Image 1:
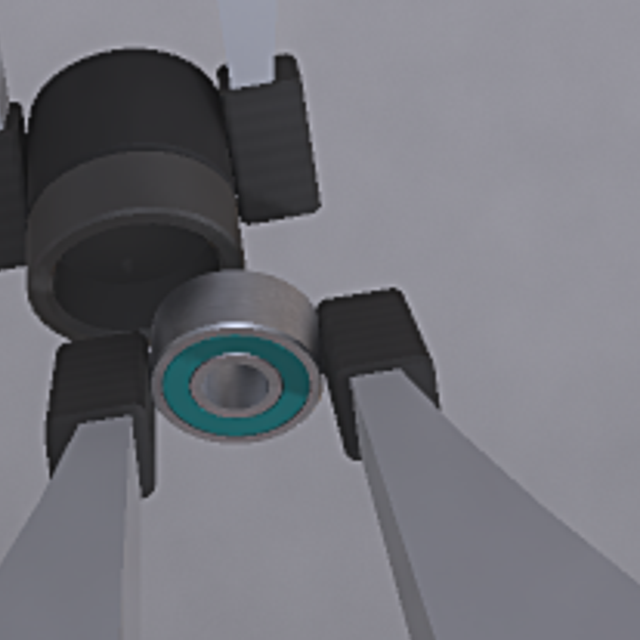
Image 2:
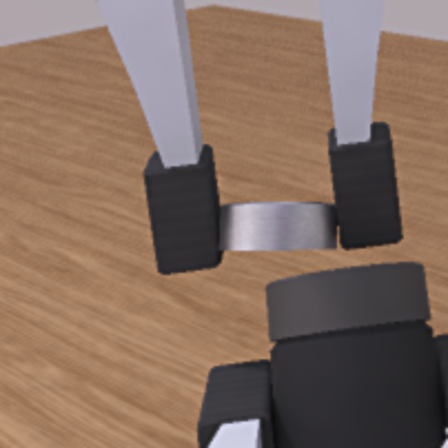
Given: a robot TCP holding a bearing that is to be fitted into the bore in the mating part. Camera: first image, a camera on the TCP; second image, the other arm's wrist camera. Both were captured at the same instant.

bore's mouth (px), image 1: (137, 284)
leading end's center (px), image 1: (236, 331)
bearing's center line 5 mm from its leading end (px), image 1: (236, 372)
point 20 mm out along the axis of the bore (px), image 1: (150, 469)
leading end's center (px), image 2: (278, 249)
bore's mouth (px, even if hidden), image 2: (345, 274)
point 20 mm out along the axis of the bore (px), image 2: (330, 139)
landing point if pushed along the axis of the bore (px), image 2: (280, 285)
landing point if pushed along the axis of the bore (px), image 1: (230, 288)

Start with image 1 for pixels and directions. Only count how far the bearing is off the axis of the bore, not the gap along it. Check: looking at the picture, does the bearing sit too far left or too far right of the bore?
Too far right

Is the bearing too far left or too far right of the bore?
right

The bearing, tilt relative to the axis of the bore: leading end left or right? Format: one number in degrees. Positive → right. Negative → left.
7

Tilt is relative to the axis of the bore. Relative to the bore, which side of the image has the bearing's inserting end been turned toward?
Right

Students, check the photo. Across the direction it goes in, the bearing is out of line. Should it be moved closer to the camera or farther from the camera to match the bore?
Closer

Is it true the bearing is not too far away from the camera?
No

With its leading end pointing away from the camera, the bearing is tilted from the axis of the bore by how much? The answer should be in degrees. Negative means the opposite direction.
6

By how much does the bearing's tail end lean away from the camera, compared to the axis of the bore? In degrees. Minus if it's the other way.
-6
